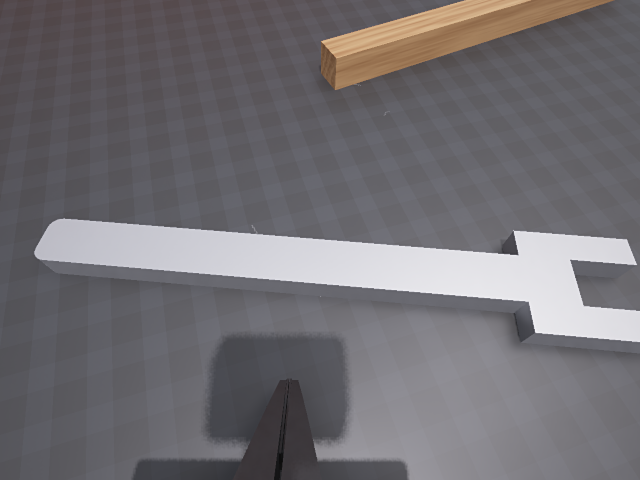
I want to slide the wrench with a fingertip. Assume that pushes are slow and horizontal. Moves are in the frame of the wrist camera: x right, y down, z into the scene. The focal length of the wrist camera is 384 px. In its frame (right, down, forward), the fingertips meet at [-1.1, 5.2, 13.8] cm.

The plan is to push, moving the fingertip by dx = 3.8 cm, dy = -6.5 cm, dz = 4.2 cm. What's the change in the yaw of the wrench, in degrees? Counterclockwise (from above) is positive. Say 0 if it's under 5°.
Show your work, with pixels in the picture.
The push goes from [289, 385] to [378, 212].
In the picture, it goes mostly up.
The center of mass is at [360, 271].
The push's line passes left of the center of mass.
Pushing up, left of the center of mass, turns it clockwise.
Answer: -12

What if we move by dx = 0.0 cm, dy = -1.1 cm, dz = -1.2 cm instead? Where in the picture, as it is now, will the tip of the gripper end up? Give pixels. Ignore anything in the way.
[286, 367]

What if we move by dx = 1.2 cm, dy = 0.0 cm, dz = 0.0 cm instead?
[323, 385]
